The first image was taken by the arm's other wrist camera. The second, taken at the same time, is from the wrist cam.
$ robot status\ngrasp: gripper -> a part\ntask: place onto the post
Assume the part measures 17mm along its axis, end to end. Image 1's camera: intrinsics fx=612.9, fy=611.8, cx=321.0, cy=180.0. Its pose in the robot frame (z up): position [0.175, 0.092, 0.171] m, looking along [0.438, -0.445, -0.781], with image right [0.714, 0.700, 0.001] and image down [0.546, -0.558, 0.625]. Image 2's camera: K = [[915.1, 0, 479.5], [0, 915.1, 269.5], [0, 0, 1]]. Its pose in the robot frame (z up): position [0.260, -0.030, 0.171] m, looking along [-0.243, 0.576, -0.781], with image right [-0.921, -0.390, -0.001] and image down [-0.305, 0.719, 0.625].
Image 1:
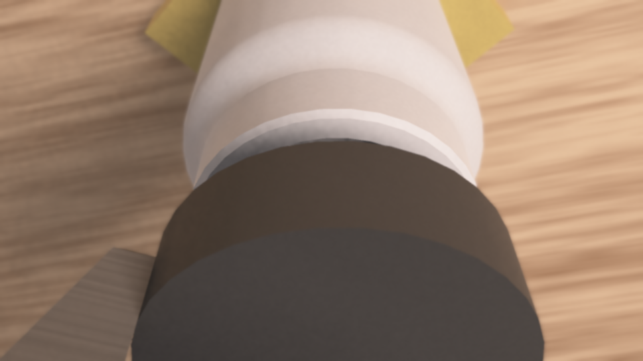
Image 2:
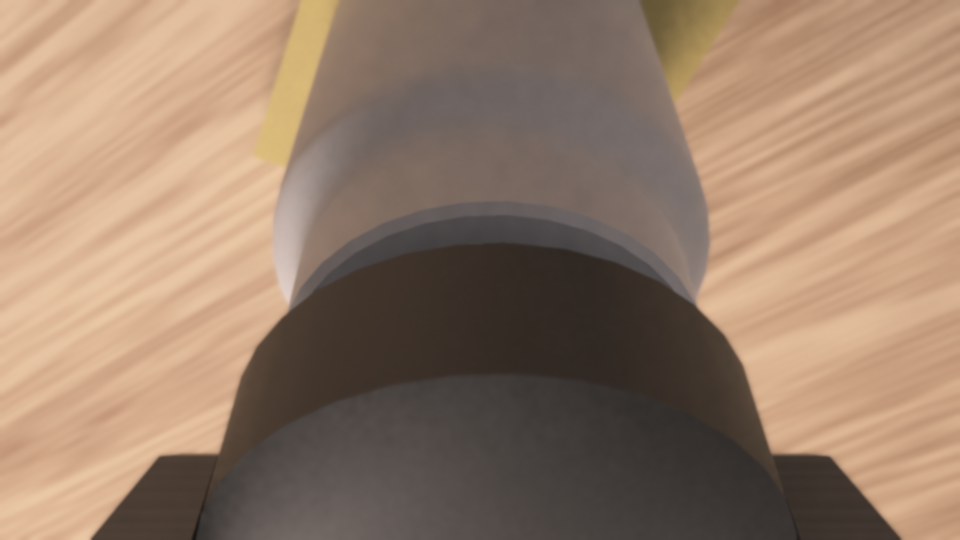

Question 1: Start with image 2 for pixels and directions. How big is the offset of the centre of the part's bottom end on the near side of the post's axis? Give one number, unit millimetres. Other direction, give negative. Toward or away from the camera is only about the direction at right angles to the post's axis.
+0.5
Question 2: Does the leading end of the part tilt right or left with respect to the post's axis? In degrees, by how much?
0°
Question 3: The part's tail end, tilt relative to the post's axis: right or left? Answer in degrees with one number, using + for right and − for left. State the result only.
0
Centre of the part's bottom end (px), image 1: (334, 283)
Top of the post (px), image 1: (335, 236)
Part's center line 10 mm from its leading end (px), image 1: (336, 334)
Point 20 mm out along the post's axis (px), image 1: (337, 331)
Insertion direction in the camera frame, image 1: [0.00, -0.62, 0.78]
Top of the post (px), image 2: (492, 382)
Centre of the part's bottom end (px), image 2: (493, 445)
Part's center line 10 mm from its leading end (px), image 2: (494, 523)
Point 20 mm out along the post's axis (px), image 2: (494, 524)
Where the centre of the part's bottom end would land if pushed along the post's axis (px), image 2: (492, 378)
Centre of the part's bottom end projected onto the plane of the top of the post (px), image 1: (333, 238)
